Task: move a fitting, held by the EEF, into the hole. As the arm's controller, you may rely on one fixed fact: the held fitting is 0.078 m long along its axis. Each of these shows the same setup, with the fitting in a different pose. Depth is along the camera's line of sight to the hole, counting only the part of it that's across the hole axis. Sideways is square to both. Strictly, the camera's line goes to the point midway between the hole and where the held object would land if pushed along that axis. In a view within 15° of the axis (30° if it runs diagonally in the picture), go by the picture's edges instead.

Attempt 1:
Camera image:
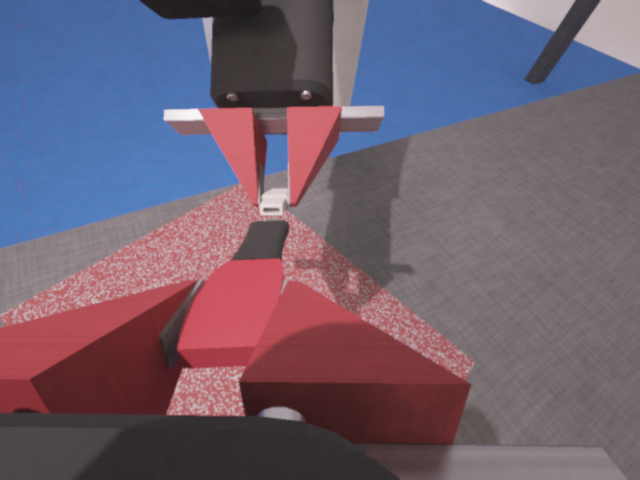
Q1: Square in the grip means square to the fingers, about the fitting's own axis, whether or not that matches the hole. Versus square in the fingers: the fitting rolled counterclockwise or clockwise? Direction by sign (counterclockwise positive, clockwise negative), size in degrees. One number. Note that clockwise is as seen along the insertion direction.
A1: 2
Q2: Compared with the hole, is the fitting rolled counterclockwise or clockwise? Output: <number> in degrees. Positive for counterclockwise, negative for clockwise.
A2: 2
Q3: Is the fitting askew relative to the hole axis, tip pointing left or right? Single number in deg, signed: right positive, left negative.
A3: -1
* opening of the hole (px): x=271, y=210
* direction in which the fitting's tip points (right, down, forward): [-0.01, -0.42, 0.91]

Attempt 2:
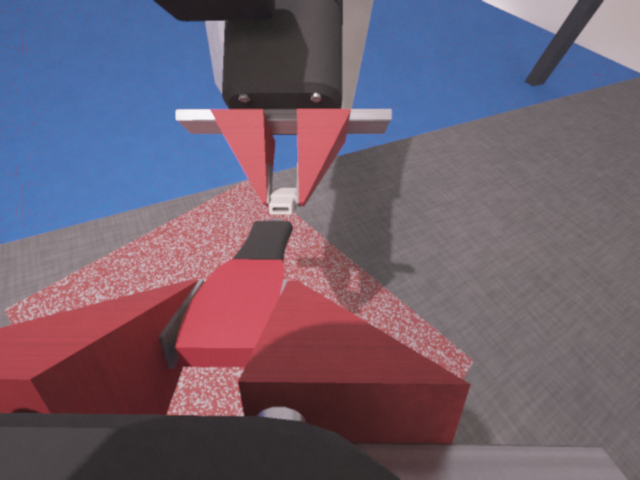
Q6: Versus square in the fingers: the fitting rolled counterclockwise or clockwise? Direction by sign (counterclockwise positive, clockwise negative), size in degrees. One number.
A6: 0
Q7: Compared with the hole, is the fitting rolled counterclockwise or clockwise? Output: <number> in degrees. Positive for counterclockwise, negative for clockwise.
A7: 0
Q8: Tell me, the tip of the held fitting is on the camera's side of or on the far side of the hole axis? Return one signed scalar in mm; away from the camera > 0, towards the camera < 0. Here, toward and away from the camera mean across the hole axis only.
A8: 0
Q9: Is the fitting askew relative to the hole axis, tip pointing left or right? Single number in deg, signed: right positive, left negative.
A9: 0
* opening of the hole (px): x=280, y=209
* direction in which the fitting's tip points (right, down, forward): [0.01, -0.42, 0.91]

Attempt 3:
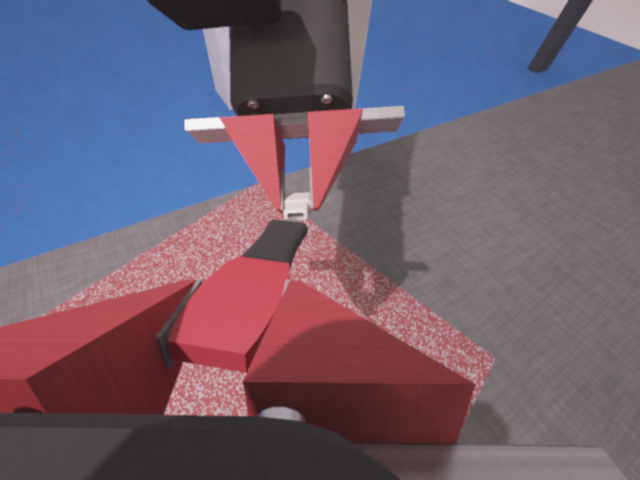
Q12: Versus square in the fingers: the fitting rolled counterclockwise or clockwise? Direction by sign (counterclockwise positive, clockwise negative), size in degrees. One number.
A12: -4
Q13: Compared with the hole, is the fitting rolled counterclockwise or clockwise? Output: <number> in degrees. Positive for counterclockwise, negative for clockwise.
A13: -7
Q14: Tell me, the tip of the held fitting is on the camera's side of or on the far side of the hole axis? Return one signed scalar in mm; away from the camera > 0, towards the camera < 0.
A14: -2
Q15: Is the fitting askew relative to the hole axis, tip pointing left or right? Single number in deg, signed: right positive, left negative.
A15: 7
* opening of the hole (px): x=295, y=215
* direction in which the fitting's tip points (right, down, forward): [0.14, -0.42, 0.90]
